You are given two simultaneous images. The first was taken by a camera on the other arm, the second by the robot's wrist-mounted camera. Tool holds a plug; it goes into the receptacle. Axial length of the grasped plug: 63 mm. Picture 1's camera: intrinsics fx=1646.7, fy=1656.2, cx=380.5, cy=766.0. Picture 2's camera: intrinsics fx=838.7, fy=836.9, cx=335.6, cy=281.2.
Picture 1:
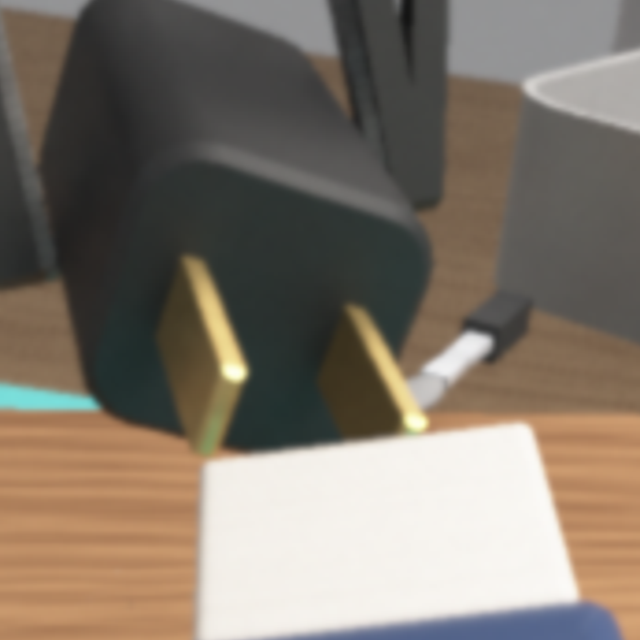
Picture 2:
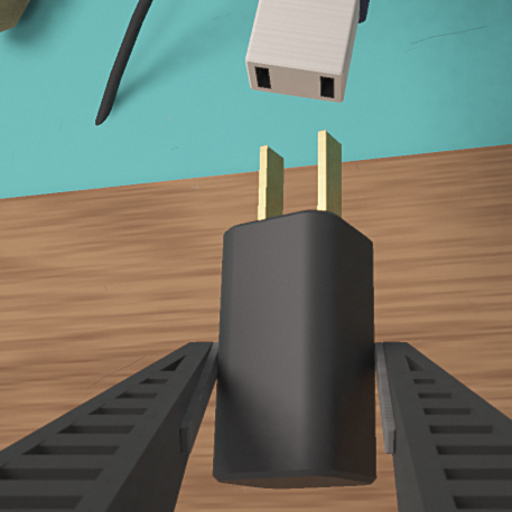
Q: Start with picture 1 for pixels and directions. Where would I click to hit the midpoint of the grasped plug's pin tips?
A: (311, 440)

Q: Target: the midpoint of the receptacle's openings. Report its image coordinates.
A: (373, 524)

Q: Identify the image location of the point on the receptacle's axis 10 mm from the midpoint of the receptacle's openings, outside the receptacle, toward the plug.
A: (363, 441)

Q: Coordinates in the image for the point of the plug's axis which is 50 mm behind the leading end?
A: (197, 176)

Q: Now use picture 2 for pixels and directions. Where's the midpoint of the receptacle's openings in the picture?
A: (295, 82)

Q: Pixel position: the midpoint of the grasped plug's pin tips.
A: (300, 143)

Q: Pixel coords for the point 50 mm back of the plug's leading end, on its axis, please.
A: (297, 404)

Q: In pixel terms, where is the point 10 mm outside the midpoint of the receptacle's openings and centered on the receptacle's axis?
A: (285, 127)

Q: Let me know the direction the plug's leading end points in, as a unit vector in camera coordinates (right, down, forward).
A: [0.00, -0.95, 0.31]

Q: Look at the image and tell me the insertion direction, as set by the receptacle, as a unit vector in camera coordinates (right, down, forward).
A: [0.17, -0.94, 0.30]

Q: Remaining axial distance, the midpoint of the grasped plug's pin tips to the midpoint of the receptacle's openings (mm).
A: 12.4 mm

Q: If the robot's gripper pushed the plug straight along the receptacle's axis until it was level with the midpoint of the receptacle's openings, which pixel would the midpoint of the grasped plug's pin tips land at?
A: (312, 87)

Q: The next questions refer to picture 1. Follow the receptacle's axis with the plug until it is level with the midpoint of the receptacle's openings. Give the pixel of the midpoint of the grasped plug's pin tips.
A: (318, 543)

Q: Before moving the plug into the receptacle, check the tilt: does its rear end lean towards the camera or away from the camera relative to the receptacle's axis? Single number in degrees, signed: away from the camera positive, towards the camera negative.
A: 0

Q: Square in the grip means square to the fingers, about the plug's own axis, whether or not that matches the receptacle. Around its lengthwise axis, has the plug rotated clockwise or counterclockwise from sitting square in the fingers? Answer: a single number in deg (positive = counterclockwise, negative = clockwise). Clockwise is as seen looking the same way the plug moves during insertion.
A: 28

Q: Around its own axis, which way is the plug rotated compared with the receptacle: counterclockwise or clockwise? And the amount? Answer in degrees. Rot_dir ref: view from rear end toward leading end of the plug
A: counterclockwise, 28°

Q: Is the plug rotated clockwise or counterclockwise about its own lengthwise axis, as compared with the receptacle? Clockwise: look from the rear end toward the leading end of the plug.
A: counterclockwise

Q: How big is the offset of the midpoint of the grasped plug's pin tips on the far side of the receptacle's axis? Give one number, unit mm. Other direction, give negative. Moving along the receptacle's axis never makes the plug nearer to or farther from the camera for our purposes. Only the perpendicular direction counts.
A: 0.9

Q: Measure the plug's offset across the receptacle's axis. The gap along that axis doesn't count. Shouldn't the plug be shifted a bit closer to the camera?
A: Yes
